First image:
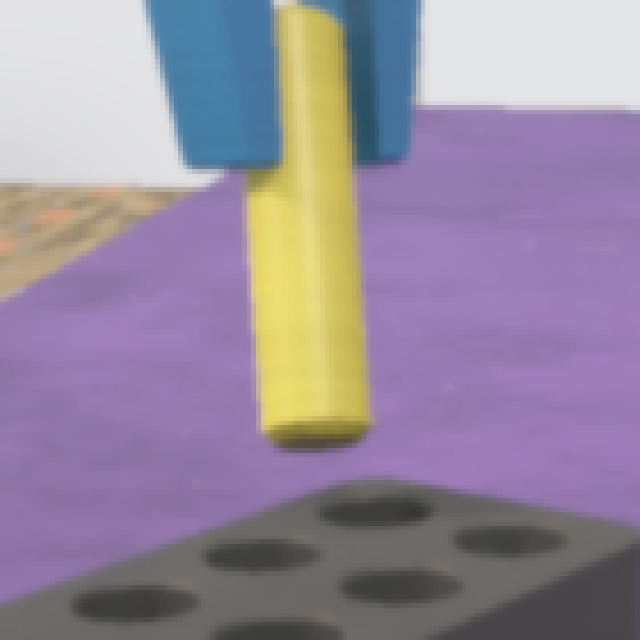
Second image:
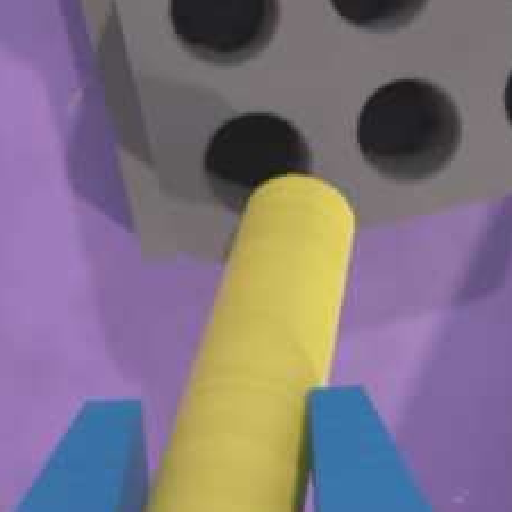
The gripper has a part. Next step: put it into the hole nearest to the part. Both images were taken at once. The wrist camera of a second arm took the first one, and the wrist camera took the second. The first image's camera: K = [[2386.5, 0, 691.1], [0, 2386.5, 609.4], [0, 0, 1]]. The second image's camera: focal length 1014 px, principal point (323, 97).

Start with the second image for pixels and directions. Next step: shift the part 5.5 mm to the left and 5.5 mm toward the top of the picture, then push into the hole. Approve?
No. Tilt the part's back end 15° to the right and 23° toward the top of the picture, pivoting on its tip. Then make that move, and slide it straight in.
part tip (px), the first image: (318, 442)
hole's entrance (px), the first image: (375, 510)
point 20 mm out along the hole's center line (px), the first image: (370, 373)
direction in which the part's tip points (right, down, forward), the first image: [0.09, 0.99, -0.14]
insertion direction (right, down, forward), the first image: [-0.01, 0.95, 0.33]
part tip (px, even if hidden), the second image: (301, 214)
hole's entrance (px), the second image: (257, 165)
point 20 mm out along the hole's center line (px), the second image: (268, 192)
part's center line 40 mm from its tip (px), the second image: (246, 429)
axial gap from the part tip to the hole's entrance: 10.0 mm
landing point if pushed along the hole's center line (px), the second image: (293, 199)
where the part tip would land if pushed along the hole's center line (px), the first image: (321, 510)
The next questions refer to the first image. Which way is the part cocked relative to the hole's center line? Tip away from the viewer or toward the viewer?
toward
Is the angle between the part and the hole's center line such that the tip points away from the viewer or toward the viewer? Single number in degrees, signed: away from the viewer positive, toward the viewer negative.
-28
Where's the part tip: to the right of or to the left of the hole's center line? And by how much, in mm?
left, 7.7 mm
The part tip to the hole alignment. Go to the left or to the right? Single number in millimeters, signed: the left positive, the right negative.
-7.7
